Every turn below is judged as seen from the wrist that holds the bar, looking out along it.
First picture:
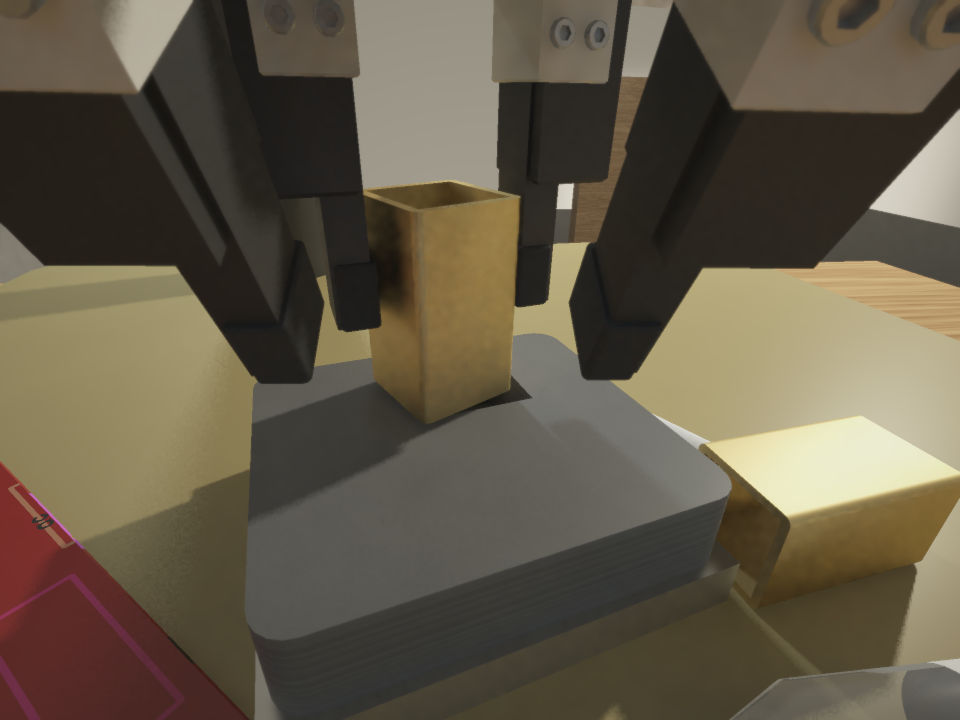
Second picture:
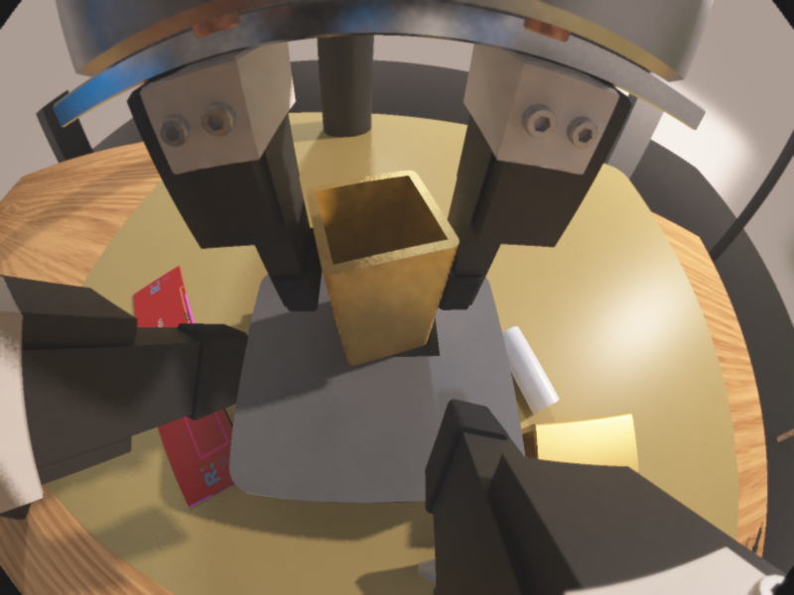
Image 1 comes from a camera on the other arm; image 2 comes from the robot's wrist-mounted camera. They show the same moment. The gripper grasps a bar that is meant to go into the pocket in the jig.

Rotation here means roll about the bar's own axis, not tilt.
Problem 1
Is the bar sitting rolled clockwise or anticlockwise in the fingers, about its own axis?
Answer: Anticlockwise
